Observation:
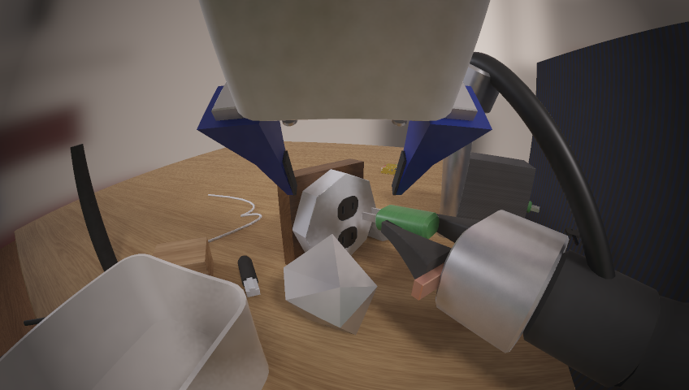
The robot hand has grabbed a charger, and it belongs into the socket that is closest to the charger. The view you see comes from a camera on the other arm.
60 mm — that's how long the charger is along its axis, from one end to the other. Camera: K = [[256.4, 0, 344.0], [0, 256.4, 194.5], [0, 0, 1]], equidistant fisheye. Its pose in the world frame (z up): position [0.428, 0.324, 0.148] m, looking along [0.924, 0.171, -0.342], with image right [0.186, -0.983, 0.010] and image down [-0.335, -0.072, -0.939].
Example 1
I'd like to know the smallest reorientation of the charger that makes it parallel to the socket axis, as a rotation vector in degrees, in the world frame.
[5, -4, -2]
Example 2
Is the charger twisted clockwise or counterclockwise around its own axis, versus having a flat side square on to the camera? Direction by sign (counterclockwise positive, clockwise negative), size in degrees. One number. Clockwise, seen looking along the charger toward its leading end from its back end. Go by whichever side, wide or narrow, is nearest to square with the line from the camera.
+25
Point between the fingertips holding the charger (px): (400, 219)
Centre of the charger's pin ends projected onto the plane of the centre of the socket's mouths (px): (346, 205)
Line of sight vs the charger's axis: 54 deg
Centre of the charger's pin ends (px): (367, 213)
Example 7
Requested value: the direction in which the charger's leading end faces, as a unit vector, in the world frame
[0.52, 0.84, -0.12]
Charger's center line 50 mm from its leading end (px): (421, 224)
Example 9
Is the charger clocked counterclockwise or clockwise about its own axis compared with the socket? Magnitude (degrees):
0 deg
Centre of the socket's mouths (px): (348, 208)
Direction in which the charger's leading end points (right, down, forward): [-0.73, -0.13, 0.67]
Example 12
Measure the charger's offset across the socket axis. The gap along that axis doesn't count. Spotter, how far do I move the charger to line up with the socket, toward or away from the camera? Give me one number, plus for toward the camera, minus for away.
-3.6 mm
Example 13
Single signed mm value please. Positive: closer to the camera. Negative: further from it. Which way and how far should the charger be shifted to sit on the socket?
-3.6
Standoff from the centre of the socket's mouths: 24.0 mm
